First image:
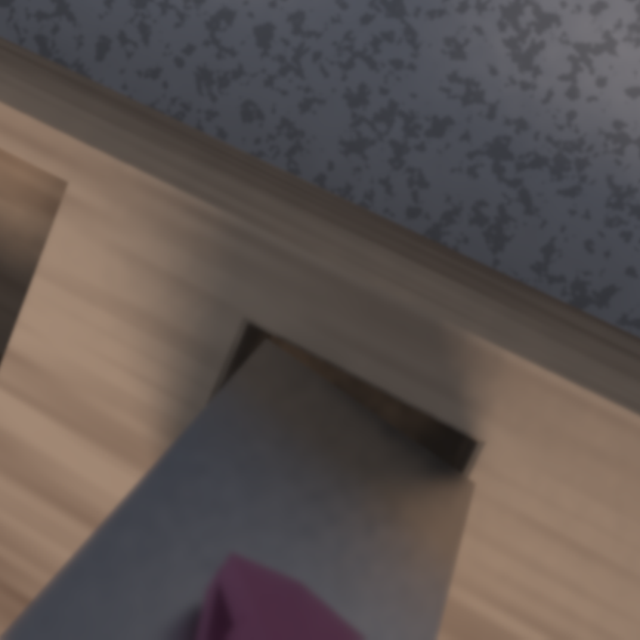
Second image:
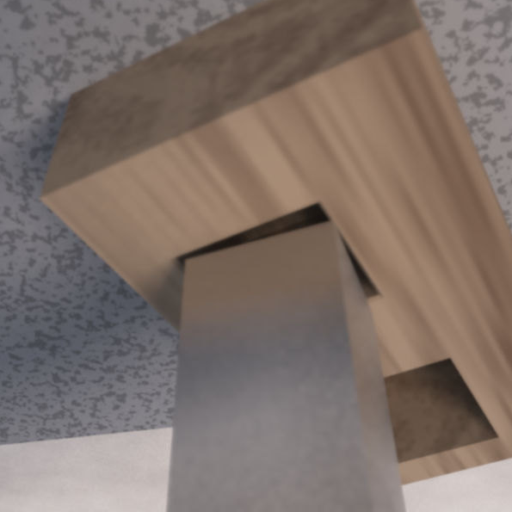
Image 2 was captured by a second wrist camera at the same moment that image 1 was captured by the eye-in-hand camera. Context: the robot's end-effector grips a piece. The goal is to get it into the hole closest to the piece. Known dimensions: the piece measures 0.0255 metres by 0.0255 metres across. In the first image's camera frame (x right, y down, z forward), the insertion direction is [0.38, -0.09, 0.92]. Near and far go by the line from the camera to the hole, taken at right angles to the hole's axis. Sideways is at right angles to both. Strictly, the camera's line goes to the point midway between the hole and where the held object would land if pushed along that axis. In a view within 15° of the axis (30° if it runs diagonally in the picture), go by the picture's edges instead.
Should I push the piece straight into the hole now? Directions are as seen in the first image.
No. Turn the piece 8° counterclockwise, as seen from its rear end. Then push it straight in.
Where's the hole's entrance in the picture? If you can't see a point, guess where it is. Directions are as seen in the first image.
(311, 486)
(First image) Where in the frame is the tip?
(310, 496)
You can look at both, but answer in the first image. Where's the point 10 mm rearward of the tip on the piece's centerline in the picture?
(287, 537)
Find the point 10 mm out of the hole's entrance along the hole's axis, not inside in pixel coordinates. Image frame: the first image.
(289, 525)
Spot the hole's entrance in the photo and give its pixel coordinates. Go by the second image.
(280, 279)
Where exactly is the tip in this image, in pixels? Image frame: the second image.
(282, 282)
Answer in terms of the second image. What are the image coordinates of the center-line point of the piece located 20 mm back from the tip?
(288, 384)
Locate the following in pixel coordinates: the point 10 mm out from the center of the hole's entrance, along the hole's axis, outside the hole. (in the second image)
(283, 326)
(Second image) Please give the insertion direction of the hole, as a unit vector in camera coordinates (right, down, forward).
[-0.03, -0.67, 0.74]
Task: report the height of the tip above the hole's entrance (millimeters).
1
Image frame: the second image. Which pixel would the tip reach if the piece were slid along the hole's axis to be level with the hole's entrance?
(282, 277)
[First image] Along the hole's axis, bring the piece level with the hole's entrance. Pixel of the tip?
(312, 491)
